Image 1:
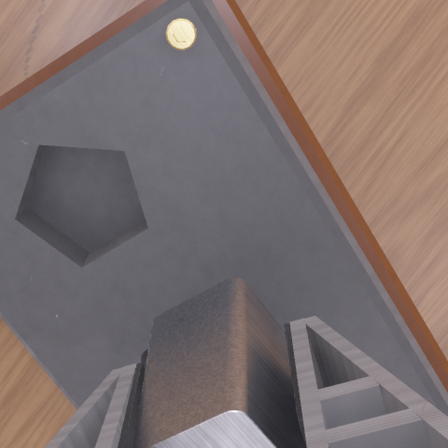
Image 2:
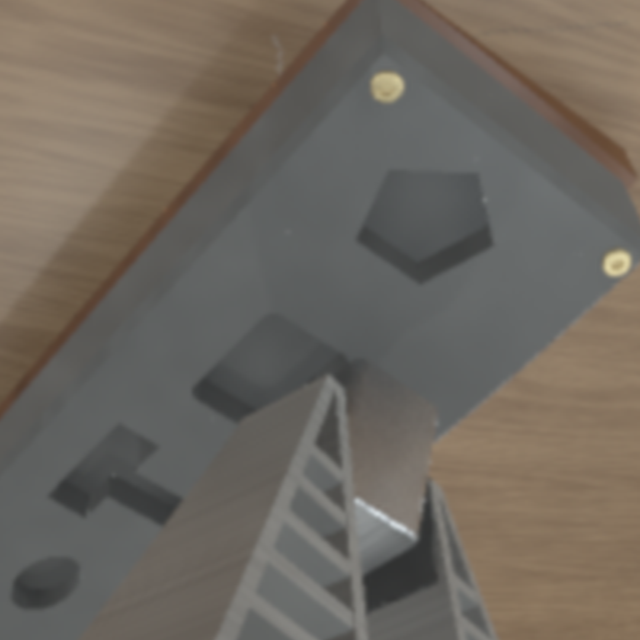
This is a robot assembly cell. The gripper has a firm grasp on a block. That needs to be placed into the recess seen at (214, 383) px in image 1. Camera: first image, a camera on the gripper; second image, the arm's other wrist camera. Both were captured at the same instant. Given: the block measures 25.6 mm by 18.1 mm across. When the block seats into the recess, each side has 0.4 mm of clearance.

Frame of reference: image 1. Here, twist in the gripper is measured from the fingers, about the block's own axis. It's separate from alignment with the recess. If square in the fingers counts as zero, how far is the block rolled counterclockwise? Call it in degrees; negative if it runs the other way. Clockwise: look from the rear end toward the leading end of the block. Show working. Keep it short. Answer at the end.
Across its leading end, its midline runs from [191, 369] to [280, 325]
Square in the fingers, that would run from [184, 358] to [286, 335]
So it's rolled about 16° counterclockwise
Answer: +16
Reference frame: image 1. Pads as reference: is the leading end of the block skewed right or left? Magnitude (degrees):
Right, 4 degrees
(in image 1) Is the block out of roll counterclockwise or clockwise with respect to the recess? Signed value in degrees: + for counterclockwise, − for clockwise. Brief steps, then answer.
Across its leading end, its midline runs from [191, 369] to [280, 325]
Matched to the recess, that would run from [190, 368] to [281, 325]
So it's rolled about 1° counterclockwise
Answer: +1
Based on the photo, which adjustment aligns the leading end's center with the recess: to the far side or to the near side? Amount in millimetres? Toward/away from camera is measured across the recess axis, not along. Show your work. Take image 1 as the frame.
Image 1: leading end at [234, 347], recess at [214, 383]
Image 2: leading end at [355, 418], recess at [268, 378]
Let g be the gap along the axis, d the offset away from image 1's camera, and s the offset to the right in image 1
s ≈ 3.6 mm
In image 1 it looks -6.1 mm out along the axis: 0.56 g + 0.83 d - 0.02 s = -6.1
In image 2 it looks 15.5 mm across the axis (right is positive): -0.92 d + 0.4 s = 15.5
Solving: g = 11.9 mm, d = -15.3 mm
Answer: Far side, 15.3 mm
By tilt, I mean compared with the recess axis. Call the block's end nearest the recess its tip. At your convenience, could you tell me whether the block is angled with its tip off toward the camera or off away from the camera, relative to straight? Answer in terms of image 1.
Toward
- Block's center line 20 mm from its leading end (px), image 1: [234, 441]
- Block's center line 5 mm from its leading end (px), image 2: [350, 439]
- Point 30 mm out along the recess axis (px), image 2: [258, 497]
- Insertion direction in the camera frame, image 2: [0.00, -0.40, 0.92]
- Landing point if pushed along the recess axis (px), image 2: [354, 374]
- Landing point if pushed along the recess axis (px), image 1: [234, 313]
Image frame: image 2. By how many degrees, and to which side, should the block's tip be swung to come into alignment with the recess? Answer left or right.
11 degrees, left
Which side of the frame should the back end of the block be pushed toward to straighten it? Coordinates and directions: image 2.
Right
